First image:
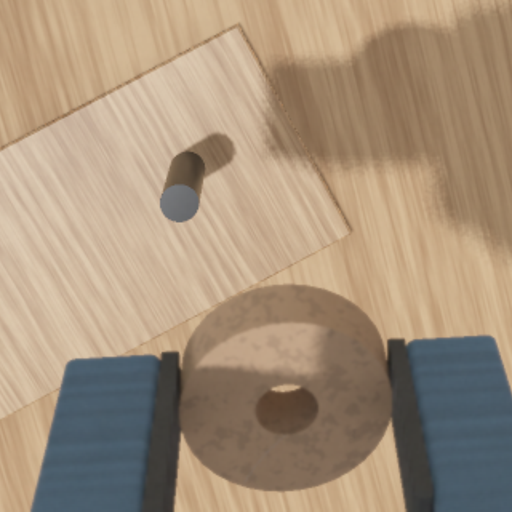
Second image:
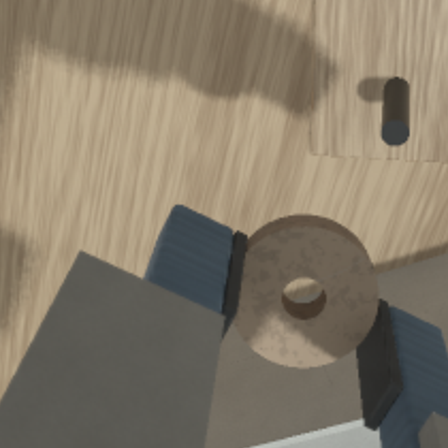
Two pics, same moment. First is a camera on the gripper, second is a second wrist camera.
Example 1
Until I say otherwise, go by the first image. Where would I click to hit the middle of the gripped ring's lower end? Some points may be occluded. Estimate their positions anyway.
[284, 367]
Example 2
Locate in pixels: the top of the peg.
[179, 203]
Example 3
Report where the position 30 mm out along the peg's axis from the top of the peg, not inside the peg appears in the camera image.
[169, 246]
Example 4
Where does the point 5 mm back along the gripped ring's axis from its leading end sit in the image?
[285, 391]
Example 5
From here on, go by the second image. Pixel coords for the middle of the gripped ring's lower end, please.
[302, 283]
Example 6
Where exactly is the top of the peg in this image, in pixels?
[395, 133]
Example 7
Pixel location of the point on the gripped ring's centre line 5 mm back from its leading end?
[303, 292]
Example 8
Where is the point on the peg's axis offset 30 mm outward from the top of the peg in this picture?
[393, 185]
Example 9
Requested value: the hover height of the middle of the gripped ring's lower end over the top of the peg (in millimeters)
89 mm
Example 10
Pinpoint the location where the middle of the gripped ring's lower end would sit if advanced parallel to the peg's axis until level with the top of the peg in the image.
[332, 99]
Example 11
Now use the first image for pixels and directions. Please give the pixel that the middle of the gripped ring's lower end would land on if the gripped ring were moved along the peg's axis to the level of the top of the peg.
[276, 201]
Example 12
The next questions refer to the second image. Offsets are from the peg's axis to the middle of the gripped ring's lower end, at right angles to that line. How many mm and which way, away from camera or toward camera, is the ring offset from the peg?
8 mm toward the camera.
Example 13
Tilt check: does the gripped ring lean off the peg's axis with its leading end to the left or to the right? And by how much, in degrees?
left, 6 degrees
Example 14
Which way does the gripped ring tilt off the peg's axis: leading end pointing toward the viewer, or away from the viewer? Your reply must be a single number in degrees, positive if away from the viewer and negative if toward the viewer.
15
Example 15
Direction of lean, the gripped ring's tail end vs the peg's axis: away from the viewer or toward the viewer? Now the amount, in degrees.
toward, 15 degrees
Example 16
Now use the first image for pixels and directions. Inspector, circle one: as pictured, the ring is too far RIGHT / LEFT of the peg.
Right
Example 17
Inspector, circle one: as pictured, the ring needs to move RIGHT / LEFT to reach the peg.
Left
